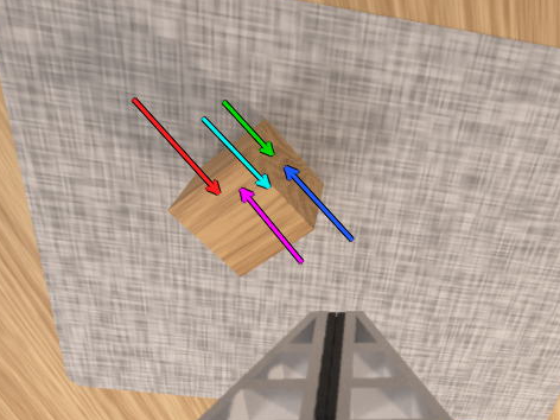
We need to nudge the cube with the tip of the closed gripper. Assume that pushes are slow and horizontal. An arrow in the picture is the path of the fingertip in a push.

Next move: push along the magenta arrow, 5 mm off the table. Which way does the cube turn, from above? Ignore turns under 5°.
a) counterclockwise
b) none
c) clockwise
c

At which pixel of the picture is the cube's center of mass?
(253, 196)

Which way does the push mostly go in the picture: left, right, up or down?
up

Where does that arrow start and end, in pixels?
From (301, 261) to (242, 190)
